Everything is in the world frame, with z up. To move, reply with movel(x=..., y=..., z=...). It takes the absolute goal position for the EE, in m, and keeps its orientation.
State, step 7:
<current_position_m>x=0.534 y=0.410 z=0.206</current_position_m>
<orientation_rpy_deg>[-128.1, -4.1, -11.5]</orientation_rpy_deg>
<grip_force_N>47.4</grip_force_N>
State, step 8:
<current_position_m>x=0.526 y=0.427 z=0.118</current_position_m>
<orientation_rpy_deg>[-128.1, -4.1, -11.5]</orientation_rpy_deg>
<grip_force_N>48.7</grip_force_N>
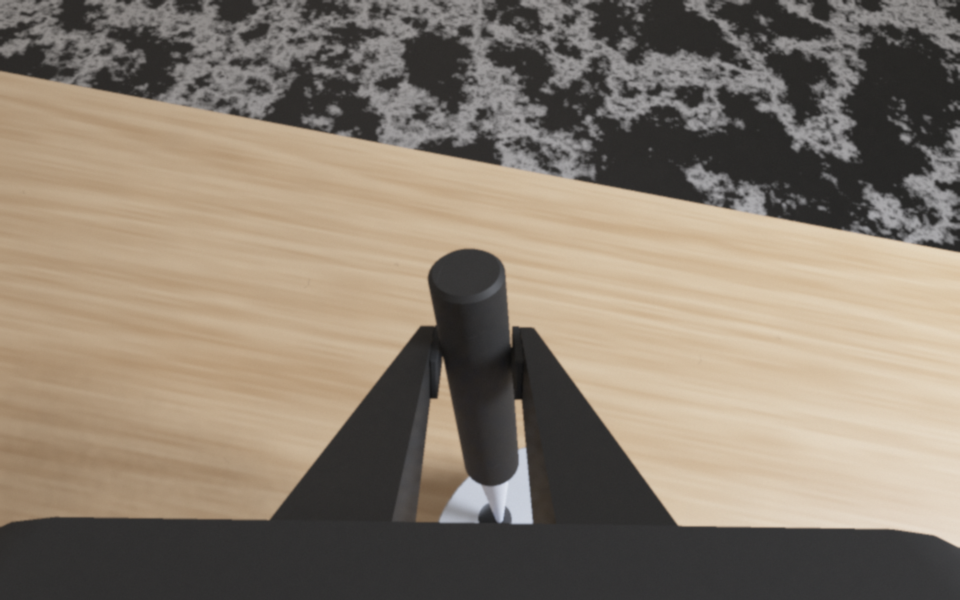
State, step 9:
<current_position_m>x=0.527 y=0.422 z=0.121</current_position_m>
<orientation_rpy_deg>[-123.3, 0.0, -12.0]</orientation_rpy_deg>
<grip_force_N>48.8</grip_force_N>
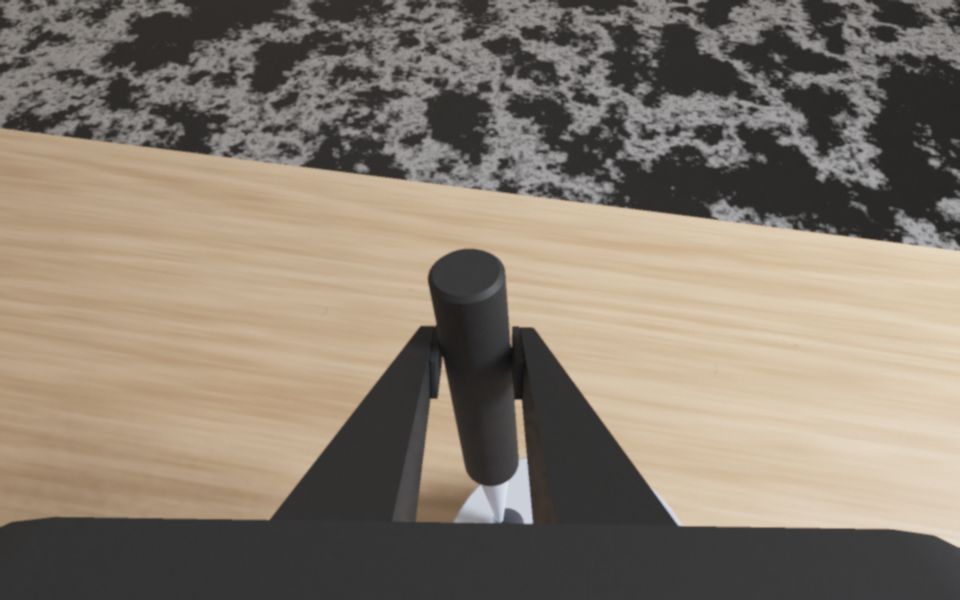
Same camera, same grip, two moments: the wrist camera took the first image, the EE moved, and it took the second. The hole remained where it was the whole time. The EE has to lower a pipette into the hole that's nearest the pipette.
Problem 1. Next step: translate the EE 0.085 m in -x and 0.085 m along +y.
movel(x=0.442, y=0.507, z=0.121)

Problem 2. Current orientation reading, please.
[-123.3, 0.0, -12.0]
